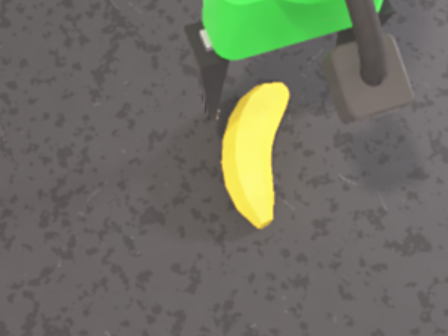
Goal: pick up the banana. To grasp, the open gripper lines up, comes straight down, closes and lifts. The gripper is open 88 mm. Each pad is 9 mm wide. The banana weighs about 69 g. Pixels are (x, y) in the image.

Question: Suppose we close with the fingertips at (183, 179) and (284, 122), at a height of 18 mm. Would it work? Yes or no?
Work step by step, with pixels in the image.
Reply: Way in: clear.
The fingers overlap it by 12 mm from their tips.
They meet a corner or a slope.
That's too steep for friction to hold.
Answer: No
